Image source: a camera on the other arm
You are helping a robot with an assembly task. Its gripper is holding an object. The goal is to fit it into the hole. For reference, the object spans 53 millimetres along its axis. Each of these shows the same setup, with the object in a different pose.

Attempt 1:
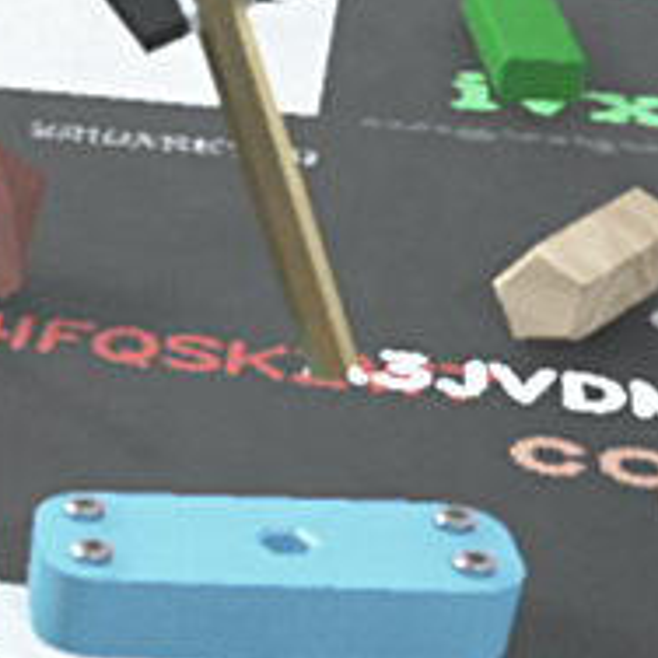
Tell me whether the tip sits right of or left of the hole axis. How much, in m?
right, 0.0016 m
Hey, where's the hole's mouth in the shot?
(287, 540)
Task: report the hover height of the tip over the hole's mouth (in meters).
0.0201 m

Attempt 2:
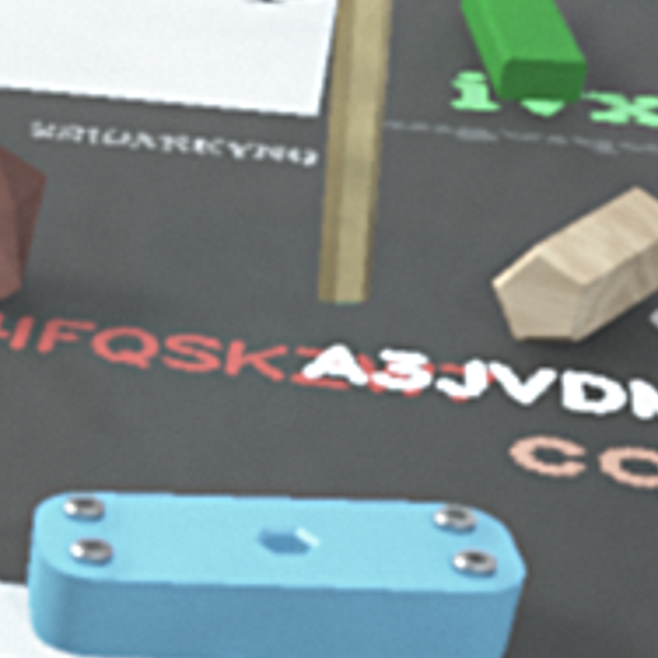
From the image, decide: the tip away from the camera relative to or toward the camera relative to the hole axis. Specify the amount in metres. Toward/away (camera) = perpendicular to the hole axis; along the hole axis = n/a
toward, 0.0046 m
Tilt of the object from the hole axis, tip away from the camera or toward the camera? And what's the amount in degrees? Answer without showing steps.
toward, 14°
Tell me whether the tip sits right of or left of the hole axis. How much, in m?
right, 0.0012 m
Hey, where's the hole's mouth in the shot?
(287, 540)
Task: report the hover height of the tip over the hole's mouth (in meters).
0.0300 m

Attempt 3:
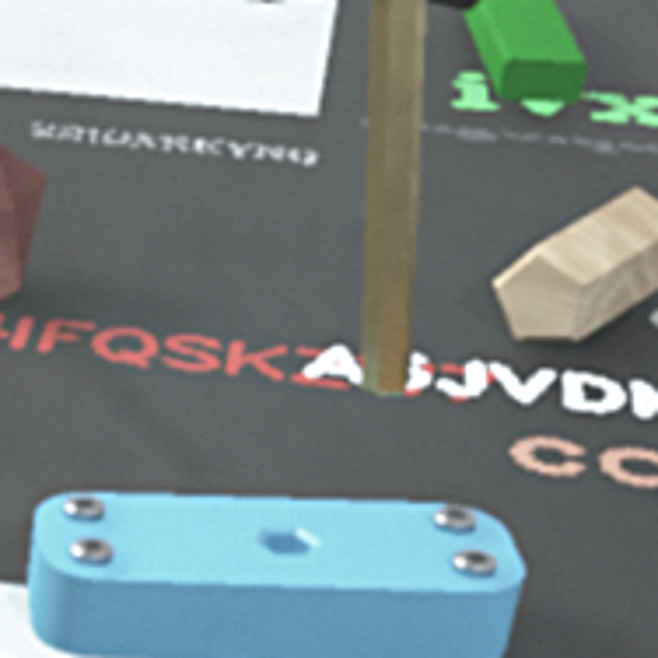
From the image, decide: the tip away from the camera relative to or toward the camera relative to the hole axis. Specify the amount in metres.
toward, 0.0005 m
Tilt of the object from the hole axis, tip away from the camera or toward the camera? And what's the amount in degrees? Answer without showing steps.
toward, 3°
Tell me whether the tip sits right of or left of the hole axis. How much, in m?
right, 0.0070 m
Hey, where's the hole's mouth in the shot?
(287, 540)
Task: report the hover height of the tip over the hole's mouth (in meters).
0.0196 m

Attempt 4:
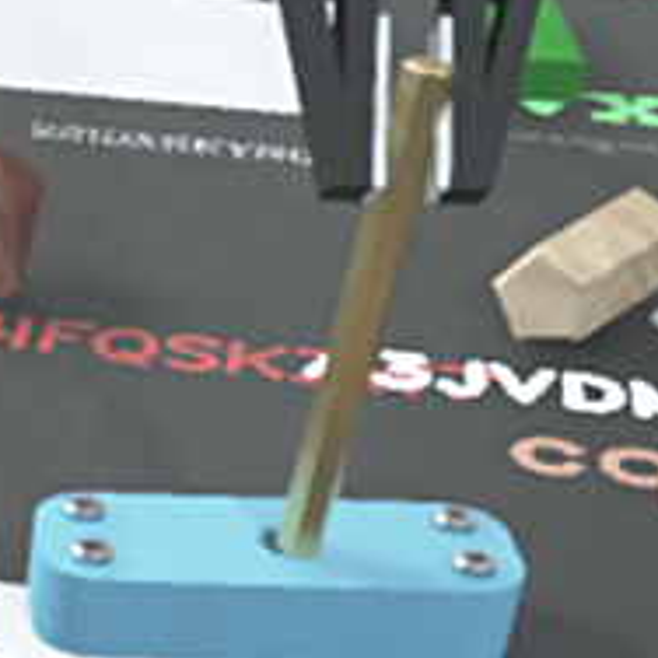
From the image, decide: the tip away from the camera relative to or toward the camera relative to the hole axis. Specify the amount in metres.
toward, 0.0023 m
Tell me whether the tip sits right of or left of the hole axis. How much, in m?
right, 0.0013 m
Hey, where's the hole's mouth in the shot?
(287, 540)
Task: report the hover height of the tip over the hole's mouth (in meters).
0.0003 m

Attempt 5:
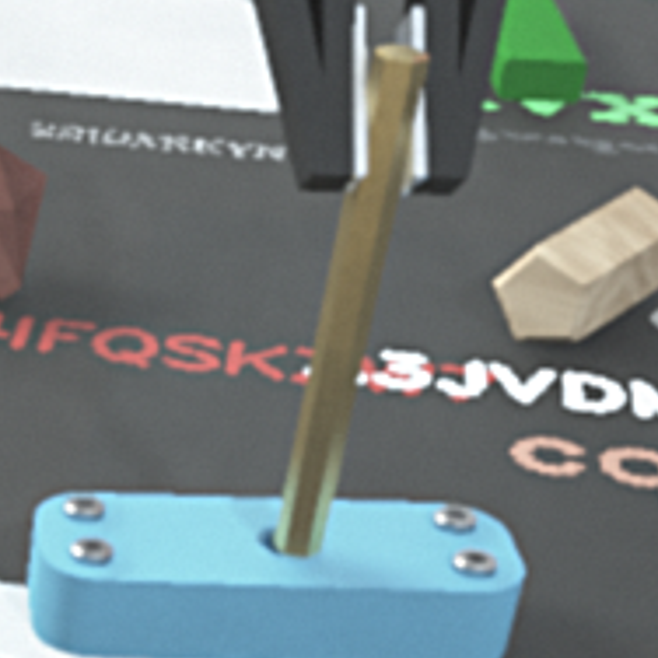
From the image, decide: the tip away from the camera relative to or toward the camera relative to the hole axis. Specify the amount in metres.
toward, 0.0041 m
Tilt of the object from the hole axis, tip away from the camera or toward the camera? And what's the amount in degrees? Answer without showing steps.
toward, 2°
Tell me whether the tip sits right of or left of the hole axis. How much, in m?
right, 0.0012 m
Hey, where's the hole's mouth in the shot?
(287, 540)
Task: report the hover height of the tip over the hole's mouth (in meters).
0.0013 m

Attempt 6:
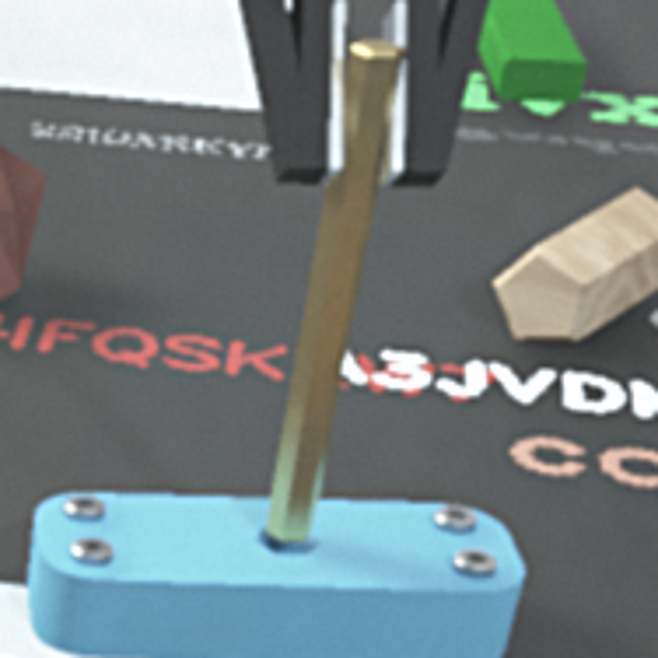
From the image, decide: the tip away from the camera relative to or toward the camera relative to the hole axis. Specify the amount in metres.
0.0000 m
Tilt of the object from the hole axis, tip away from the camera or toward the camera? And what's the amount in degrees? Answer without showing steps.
0°
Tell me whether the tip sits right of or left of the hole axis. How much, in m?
0.0000 m
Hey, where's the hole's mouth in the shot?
(287, 540)
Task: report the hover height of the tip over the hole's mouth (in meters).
0.0009 m

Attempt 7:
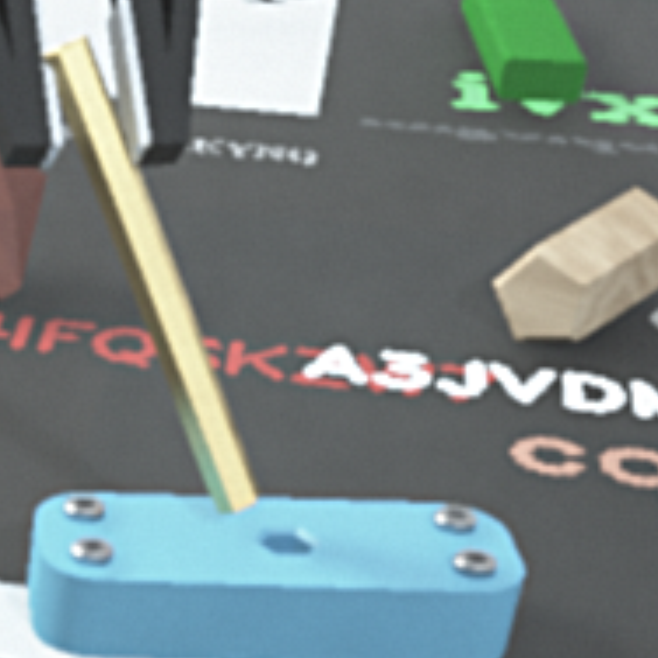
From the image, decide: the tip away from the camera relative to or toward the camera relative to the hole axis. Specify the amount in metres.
away, 0.0010 m
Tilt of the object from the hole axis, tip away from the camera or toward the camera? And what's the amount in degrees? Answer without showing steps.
toward, 8°
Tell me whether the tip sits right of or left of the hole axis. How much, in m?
left, 0.0056 m
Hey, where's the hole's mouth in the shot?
(287, 540)
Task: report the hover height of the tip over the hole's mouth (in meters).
0.0029 m

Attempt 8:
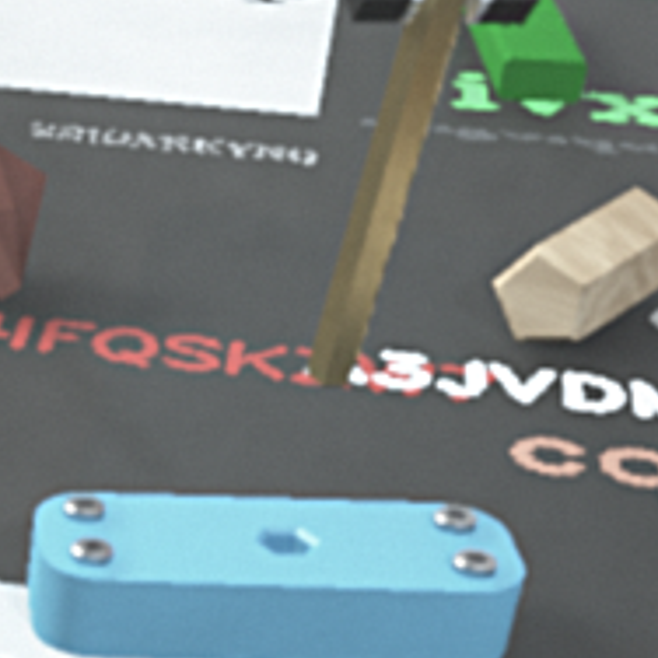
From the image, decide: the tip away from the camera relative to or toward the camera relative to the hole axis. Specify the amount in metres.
toward, 0.0016 m
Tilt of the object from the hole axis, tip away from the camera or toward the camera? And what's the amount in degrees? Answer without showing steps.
away, 9°
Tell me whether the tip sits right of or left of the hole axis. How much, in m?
right, 0.0011 m
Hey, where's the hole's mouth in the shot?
(287, 540)
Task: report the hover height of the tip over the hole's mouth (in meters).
0.0206 m
